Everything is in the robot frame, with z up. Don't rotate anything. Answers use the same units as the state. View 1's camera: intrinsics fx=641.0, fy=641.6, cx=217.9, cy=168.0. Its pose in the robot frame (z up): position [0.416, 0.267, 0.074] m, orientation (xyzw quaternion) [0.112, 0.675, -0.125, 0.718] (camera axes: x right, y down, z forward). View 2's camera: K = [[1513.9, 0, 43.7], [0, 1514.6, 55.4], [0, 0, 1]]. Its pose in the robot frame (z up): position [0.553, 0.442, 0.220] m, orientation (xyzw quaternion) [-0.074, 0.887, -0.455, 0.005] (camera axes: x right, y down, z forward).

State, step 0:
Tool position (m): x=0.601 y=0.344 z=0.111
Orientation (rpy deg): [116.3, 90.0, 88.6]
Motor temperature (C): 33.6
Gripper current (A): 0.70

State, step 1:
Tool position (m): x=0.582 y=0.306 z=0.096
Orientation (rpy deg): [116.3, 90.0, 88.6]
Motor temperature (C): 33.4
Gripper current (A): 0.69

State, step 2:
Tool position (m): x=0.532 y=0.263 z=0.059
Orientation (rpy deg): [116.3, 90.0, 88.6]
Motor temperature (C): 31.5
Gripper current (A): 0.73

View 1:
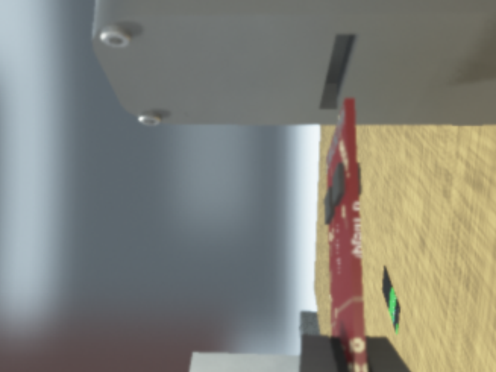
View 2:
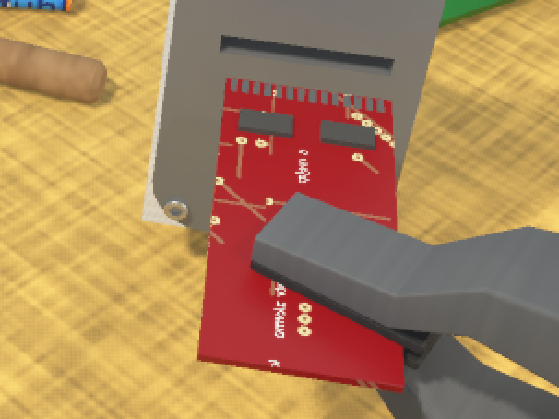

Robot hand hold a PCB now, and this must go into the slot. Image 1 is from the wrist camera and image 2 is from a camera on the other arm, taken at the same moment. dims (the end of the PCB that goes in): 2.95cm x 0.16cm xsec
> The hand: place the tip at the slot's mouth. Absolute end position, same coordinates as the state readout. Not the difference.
x=0.532 y=0.252 z=0.059
